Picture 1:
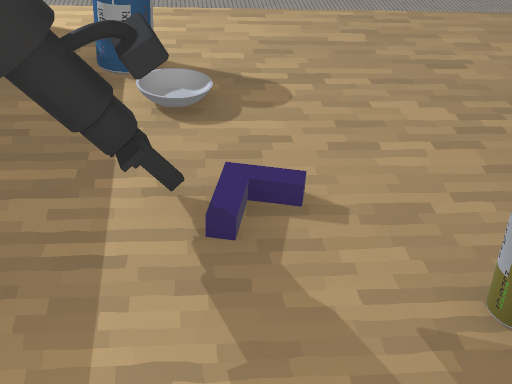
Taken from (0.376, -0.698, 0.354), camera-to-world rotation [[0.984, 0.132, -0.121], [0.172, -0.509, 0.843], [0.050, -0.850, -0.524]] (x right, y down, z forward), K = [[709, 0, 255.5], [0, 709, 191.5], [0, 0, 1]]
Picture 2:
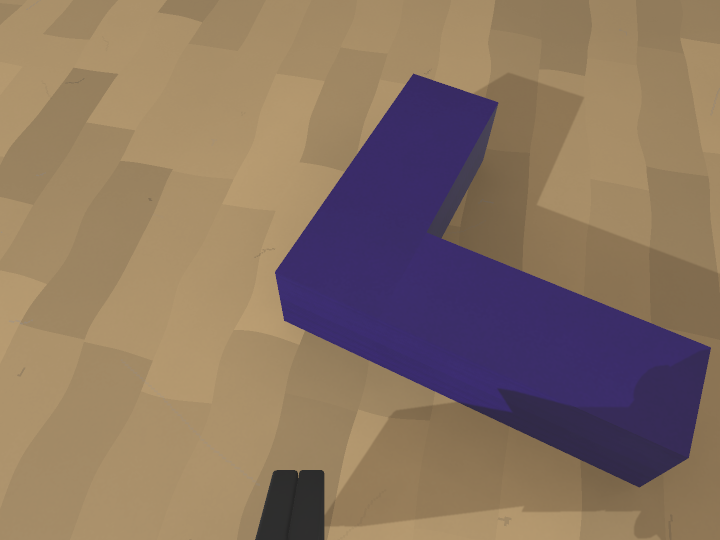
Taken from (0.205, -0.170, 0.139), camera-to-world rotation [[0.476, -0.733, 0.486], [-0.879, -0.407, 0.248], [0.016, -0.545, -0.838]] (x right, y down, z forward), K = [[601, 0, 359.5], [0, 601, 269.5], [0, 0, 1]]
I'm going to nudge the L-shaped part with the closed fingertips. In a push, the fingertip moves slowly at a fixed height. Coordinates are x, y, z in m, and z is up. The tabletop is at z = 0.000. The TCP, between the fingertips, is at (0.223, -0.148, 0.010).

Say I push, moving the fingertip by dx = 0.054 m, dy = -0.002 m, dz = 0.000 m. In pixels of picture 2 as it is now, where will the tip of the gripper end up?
(423, 308)

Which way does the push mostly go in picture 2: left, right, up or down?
up

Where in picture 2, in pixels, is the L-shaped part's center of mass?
(452, 270)

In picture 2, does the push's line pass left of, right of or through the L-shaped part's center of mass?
Through it

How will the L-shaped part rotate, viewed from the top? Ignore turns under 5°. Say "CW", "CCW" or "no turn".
no turn
